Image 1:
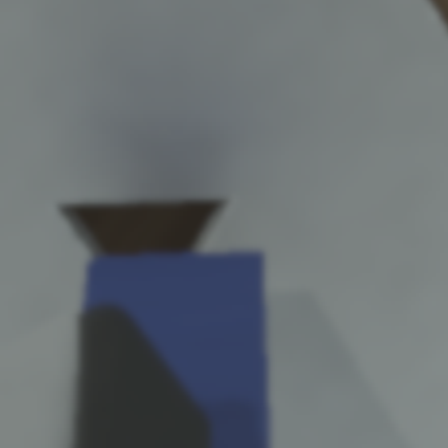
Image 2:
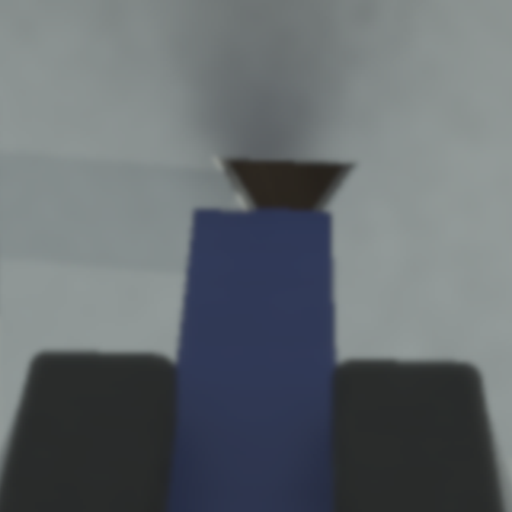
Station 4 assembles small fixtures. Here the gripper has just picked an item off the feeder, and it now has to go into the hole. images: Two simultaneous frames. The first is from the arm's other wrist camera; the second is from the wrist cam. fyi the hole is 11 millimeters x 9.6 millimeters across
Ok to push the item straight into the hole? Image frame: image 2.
Not yet. Shift the item 0.17 cm right and 0.15 cm toward the camera. Then slide it straight in.
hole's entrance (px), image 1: [145, 249]
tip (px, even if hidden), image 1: [178, 295]
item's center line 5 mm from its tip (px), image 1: [177, 340]
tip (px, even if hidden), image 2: [262, 242]
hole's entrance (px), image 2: [285, 197]
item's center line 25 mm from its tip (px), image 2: [254, 452]
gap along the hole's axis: 0.44 cm
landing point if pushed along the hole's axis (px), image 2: [263, 213]
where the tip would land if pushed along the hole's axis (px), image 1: [180, 259]
